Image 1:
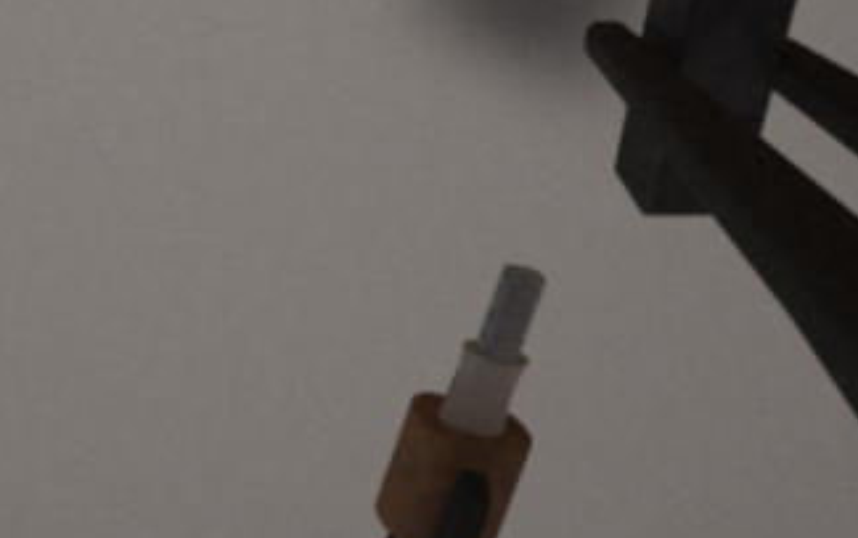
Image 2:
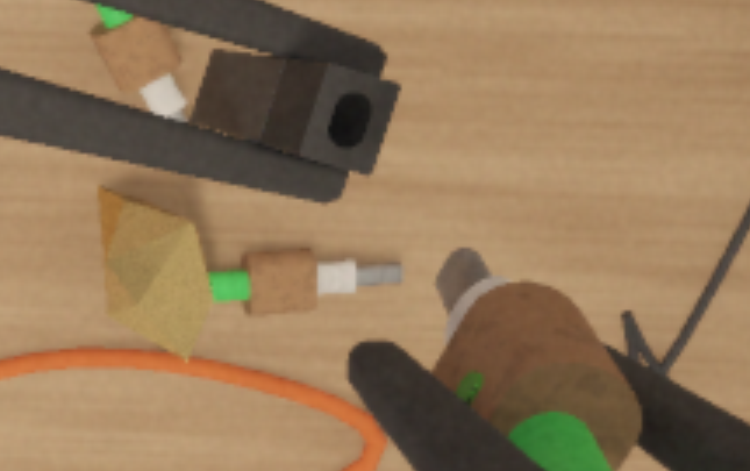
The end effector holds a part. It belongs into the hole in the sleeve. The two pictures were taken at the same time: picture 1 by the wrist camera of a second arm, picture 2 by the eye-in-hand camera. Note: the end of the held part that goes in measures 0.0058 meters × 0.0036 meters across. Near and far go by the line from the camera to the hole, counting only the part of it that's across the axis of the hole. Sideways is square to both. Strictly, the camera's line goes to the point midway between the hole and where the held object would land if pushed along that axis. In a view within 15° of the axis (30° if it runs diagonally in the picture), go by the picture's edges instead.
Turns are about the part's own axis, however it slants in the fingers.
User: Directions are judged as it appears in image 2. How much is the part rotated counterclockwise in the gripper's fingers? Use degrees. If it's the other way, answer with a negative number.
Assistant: -20
